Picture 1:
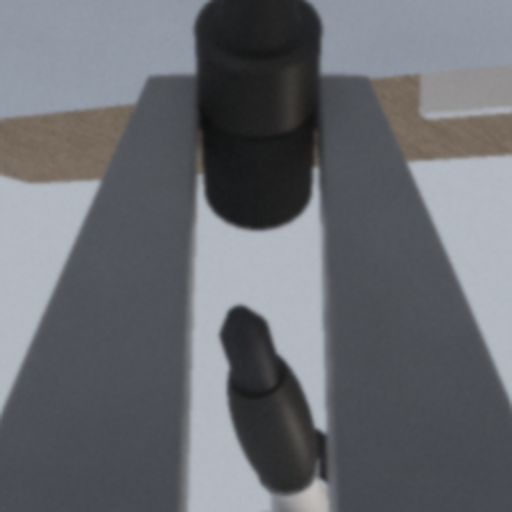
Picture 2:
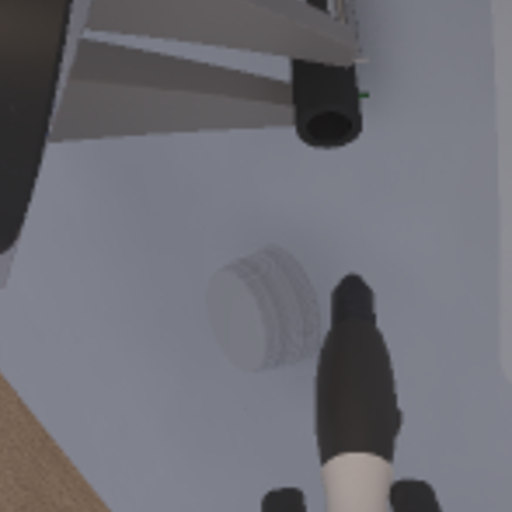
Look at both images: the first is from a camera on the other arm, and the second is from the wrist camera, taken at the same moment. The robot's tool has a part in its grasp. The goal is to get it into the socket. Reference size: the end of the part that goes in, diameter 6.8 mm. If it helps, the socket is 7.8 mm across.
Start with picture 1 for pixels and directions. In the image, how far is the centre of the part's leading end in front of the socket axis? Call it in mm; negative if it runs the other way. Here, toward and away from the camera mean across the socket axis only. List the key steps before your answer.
Picture 1: tip at [238, 313], socket at [258, 186]
Picture 2: tip at [352, 280], socket at [329, 127]
Let g be the gap along the axis, d the offset away from picture 1's camera, and s the offset to the right in picture 1
s ≈ -2.6 mm
In picture 1 it looks 16.7 mm out along the axis: 0.62 g - 0.78 d - 0.01 s = 16.7
In picture 2 it looks 24.8 mm out along the axis: 0.74 g + 0.33 d - 0.59 s = 24.8
Solving: g = 30.3 mm, d = 2.7 mm
=> -2.7
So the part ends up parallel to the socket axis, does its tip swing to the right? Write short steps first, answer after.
Tip at [238, 313]
50 mm back along its center line: [300, 504]
If it were straight, that would be at [242, 465]
The difference has a component of 55.9 px to the right
At about 5.95 px/mm, that's 55.9 / 5.95 = 9.4 mm
Its rear end leans asin(9.4 / 50) = 11° that way, so its tip points to the left
=> Yes
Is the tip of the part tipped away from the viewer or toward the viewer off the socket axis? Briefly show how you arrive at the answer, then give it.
Tip at [238, 313]
50 mm back along its center line: [300, 504]
If it were straight, that would be at [242, 465]
The difference has a component of 43.6 px toward the viewer
At about 5.41 px/mm, that's 43.6 / 5.41 = 8.1 mm
Its rear end leans asin(8.1 / 50) = 9° that way, so its tip points away from the viewer
=> Away
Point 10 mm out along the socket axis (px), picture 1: [258, 241]
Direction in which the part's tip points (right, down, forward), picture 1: [-0.19, -0.75, -0.63]
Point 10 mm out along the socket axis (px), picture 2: [333, 170]
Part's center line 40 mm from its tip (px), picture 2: [357, 484]
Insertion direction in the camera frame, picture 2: [-0.02, -0.93, 0.37]
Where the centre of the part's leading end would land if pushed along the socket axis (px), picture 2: [337, 139]
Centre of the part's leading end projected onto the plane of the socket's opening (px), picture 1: [234, 167]
